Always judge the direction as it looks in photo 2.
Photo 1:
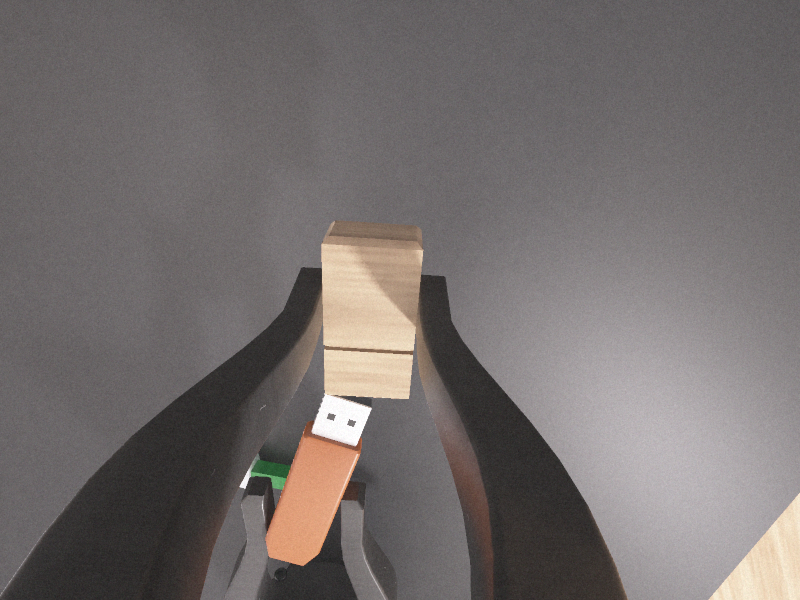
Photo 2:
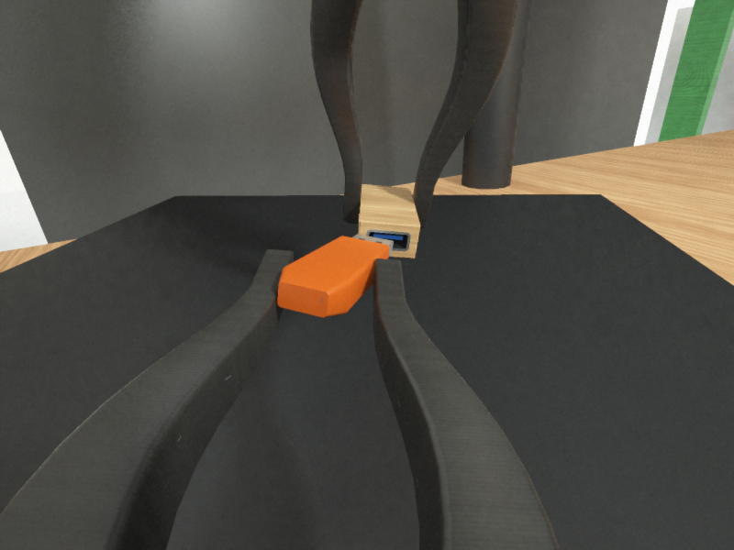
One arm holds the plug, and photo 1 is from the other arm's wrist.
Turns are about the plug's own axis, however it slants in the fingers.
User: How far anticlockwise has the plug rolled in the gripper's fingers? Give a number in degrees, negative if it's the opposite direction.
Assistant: -2
